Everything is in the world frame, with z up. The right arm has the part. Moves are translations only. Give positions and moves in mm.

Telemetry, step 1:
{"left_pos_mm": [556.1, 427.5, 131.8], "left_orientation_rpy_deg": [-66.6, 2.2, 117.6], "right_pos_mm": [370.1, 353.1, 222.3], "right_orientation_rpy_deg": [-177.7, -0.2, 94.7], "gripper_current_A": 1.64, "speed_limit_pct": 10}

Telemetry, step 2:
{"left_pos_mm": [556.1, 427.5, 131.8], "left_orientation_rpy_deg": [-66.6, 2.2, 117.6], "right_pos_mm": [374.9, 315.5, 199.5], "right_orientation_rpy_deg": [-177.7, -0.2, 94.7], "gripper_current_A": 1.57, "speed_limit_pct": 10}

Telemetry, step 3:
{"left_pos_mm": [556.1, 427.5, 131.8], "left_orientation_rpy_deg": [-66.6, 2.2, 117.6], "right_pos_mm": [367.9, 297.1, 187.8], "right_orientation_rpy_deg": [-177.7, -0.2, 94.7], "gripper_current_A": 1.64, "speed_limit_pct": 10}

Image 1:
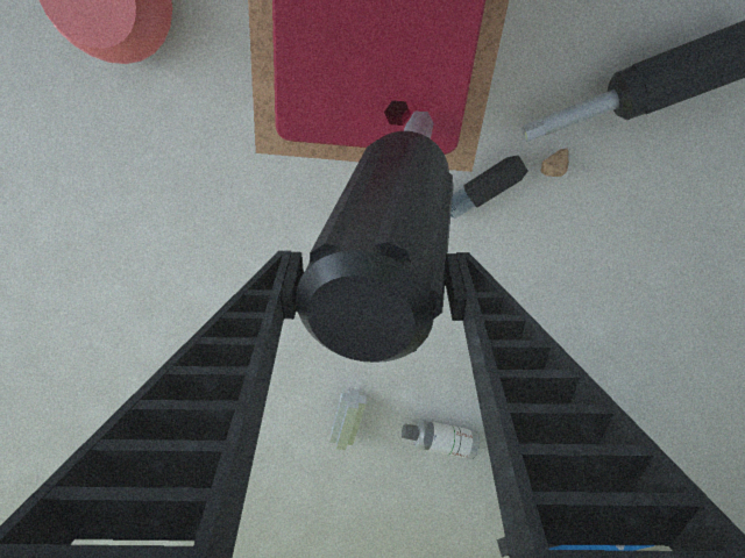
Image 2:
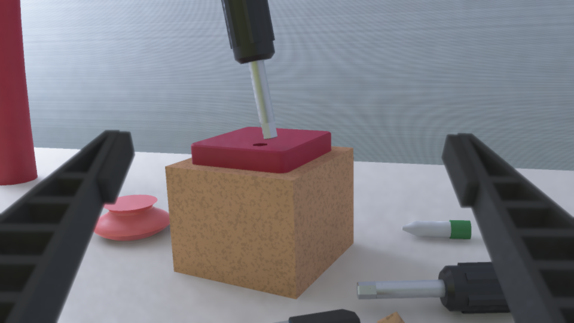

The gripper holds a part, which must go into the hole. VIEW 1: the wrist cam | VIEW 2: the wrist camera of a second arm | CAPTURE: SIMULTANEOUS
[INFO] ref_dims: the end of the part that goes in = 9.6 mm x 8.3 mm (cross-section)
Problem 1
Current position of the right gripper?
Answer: [367.9, 297.1, 187.8]
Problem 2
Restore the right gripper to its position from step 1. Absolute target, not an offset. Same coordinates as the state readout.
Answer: [370.1, 353.1, 222.3]
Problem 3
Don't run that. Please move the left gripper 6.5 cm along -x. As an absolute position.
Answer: [491.1, 427.5, 131.8]
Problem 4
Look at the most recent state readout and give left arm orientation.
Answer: [-66.6, 2.2, 117.6]
